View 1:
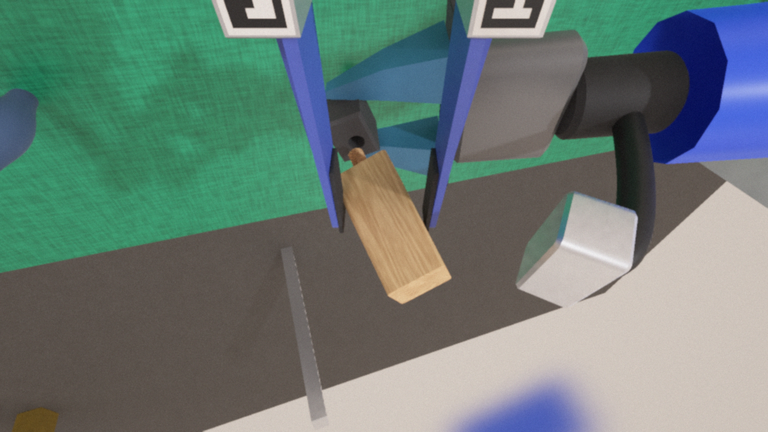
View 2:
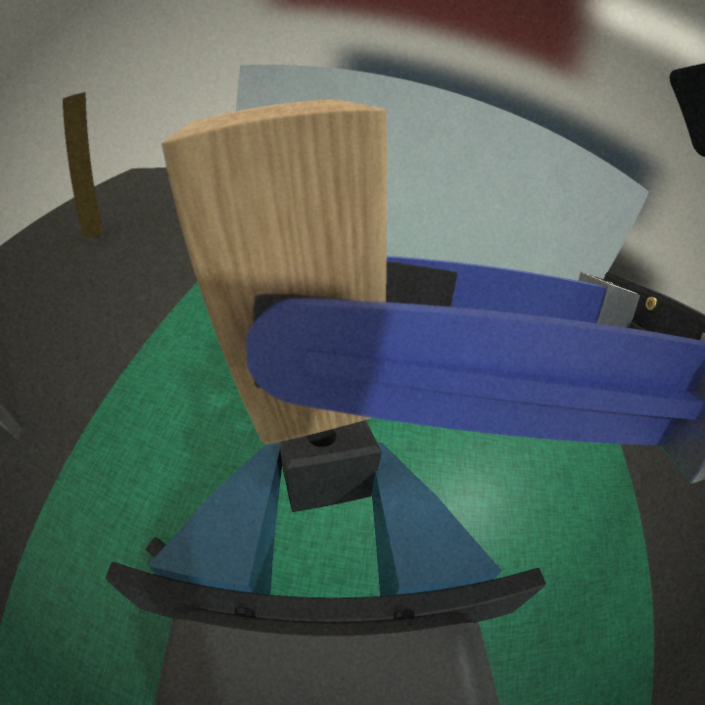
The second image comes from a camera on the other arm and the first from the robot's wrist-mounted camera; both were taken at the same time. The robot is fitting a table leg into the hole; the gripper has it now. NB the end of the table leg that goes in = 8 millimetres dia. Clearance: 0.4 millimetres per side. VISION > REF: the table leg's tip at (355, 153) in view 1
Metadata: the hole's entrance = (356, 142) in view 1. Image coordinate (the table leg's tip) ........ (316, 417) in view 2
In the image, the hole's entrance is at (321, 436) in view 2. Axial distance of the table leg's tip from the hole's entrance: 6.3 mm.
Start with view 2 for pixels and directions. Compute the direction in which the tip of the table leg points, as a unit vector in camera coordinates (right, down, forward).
[0.01, 0.66, 0.75]
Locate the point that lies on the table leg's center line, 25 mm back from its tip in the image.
(305, 363)
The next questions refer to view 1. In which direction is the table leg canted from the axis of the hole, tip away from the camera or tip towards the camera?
Towards
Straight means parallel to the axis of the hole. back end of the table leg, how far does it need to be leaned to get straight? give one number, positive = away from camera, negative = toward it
-4°
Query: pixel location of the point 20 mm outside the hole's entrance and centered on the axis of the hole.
(359, 170)
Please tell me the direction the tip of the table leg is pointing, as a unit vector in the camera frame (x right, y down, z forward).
[-0.39, -0.79, 0.46]
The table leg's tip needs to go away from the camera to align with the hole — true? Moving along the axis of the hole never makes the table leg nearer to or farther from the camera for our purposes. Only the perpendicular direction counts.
No
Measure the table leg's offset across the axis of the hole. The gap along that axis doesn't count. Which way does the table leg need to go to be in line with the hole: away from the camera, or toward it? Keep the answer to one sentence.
It needs to go toward the camera.
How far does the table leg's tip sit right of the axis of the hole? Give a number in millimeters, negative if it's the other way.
-1
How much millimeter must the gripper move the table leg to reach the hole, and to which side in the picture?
1 mm to the right
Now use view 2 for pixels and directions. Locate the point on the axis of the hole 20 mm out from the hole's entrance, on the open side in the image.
(323, 383)
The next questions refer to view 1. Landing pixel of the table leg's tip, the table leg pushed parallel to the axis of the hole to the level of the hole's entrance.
(354, 144)
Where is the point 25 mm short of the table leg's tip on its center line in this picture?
(373, 189)
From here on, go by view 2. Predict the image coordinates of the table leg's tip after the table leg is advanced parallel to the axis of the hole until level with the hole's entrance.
(316, 432)
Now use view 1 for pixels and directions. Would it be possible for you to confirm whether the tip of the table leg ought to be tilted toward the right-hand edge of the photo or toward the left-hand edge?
It ought to be tilted toward the right-hand edge.
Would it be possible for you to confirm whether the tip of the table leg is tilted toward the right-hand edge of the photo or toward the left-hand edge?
It is tilted toward the left-hand edge.
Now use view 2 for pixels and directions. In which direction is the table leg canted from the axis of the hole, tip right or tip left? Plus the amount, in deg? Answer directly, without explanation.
6° right
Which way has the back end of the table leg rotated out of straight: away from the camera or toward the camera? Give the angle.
Toward the camera, 17°
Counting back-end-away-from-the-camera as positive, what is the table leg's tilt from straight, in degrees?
-17 degrees
